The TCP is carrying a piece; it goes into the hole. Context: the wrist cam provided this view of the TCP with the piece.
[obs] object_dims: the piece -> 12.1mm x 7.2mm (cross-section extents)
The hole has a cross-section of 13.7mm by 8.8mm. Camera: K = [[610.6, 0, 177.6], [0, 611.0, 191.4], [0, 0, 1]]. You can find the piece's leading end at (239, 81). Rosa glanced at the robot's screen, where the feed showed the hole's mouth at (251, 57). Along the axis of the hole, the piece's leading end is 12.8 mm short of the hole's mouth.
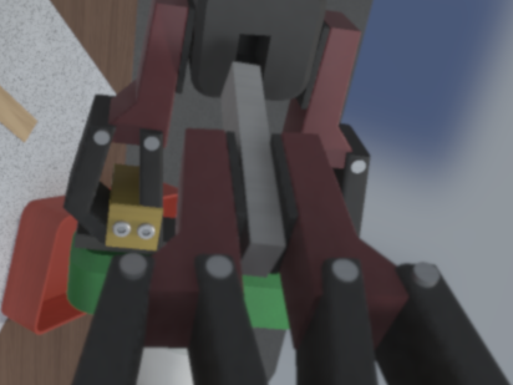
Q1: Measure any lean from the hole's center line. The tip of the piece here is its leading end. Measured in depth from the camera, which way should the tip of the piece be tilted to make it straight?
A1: Away from the camera

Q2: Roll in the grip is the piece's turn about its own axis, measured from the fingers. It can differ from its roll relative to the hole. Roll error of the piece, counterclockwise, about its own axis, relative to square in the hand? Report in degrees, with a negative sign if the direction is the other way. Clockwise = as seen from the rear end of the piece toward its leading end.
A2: -7

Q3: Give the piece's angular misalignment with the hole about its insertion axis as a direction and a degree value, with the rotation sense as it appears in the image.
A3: clockwise 7 deg

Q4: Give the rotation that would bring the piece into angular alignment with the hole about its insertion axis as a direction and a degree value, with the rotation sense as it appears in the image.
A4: anticlockwise 7 deg

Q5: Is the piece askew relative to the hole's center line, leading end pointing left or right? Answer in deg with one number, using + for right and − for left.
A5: 5

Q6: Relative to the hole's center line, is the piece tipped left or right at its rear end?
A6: left

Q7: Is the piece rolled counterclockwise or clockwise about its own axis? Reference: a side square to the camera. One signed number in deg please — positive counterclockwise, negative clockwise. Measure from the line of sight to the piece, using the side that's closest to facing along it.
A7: -21

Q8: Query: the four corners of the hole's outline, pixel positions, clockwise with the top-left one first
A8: (239, 33), (271, 35), (263, 80), (232, 78)

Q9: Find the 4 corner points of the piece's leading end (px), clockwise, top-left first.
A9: (232, 61), (259, 66), (246, 100), (220, 96)

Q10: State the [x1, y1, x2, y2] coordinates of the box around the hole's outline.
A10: [232, 33, 271, 80]

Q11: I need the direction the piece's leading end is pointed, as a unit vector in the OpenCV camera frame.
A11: [-0.01, -0.77, 0.63]

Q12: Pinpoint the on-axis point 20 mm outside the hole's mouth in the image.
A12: (262, 93)

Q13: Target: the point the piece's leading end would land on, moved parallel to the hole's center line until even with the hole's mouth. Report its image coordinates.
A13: (234, 59)
